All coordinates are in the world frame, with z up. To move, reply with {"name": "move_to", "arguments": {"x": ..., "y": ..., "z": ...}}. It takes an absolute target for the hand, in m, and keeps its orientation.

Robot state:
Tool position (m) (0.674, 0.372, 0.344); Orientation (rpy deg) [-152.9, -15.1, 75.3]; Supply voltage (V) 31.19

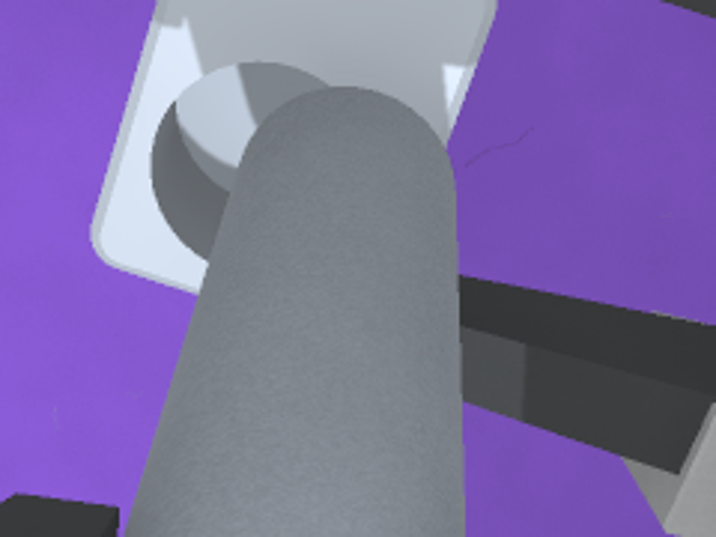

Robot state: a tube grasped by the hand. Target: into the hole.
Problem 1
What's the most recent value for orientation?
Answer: [-152.9, -15.1, 75.3]
